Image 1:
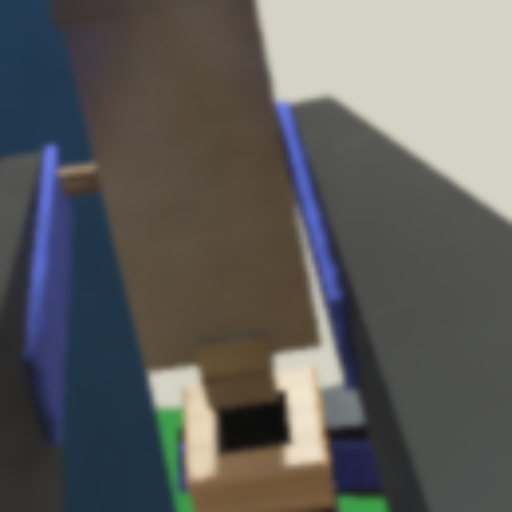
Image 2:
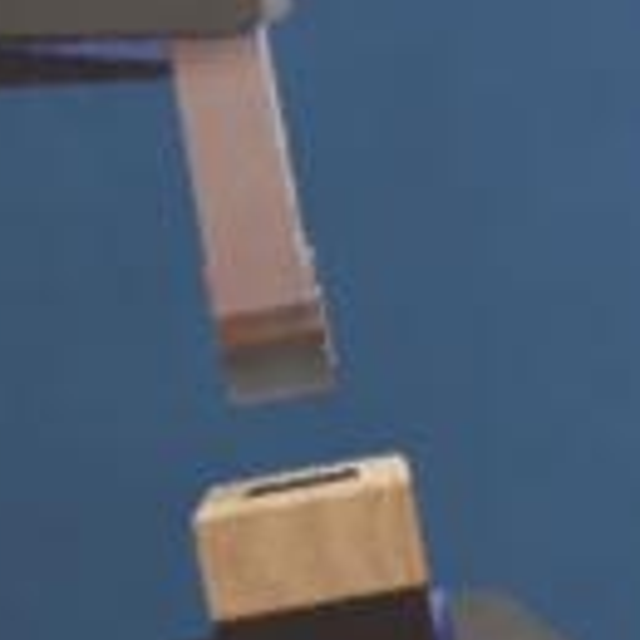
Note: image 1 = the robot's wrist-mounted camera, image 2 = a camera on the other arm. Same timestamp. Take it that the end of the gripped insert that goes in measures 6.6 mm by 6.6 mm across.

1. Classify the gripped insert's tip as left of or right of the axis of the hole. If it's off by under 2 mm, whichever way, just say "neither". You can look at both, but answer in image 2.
neither
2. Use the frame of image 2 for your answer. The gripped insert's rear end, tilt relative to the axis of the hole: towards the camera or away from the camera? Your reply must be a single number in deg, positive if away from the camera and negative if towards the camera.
0
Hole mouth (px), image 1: (252,422)
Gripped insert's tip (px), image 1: (241,381)
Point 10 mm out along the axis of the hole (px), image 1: (236,349)
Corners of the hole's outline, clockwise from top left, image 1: (214,401), (285,390), (291,443), (217,454)
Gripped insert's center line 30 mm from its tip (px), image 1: (185,128)
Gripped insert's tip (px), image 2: (284,392)
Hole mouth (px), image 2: (302,482)
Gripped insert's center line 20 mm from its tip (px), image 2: (226,78)
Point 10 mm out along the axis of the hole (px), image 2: (273,326)
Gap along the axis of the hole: 5.8 mm
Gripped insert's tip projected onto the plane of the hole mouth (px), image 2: (301,482)
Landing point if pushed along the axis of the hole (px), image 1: (250,422)
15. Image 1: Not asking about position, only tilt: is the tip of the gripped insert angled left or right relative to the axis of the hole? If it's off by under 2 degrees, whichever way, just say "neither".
neither
